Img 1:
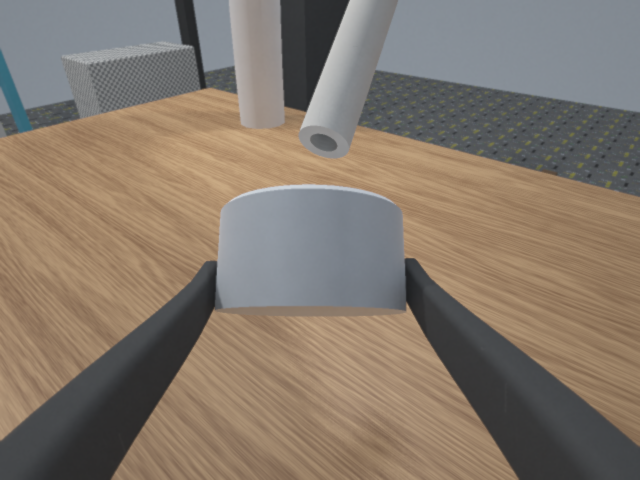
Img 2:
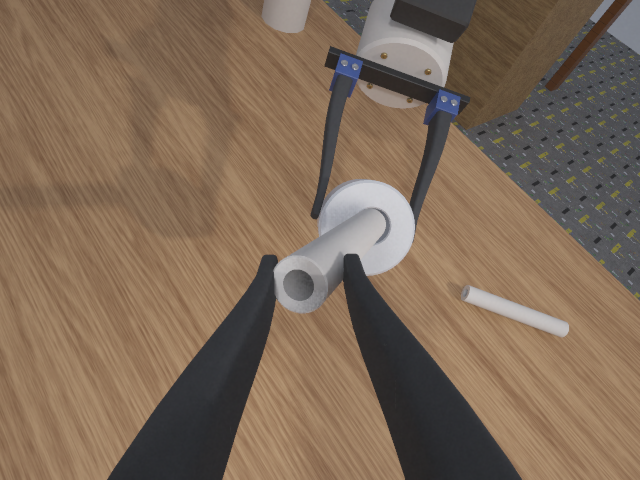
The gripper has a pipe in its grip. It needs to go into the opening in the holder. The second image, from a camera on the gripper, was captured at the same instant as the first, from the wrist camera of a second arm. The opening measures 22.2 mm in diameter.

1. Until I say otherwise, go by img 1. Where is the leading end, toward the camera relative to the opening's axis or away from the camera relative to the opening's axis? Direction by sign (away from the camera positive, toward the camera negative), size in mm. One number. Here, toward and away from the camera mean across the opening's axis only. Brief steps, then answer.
Leading end at [323, 142], opening at [305, 211]
Gap along the axis ≈ 23.1 mm
Pushed straight in, it lands at [323, 209]
Its miss has a component of 2.3 px toward the camera
Scale that way ≈ 0.91 px/mm
Offset = 2.3 / 0.91 = 2.5 mm
Answer: -2.5
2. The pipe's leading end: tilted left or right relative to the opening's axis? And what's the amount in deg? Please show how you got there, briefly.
Leading end at [323, 142]
50 mm back along its center line: [362, 32]
If it were straight, that would be at [324, 13]
The difference has a component of 39.8 px right
At about 2.74 px/mm, that's 39.8 / 2.74 = 14.5 mm
Its back end leans asin(14.5 / 50) = 17° that way, so its leading end points left
Answer: left, 17 degrees
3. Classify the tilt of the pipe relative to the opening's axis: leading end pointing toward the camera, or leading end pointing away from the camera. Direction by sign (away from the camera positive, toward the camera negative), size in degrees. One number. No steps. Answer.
-7
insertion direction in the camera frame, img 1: [-0.01, 0.97, -0.22]
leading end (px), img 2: [369, 224]
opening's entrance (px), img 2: [371, 226]
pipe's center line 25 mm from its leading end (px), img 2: [360, 232]
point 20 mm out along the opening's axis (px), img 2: [377, 231]
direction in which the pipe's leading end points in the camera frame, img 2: [0.29, -0.19, 0.94]
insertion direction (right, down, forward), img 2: [-0.02, -0.17, 0.99]
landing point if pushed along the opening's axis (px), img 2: [364, 219]
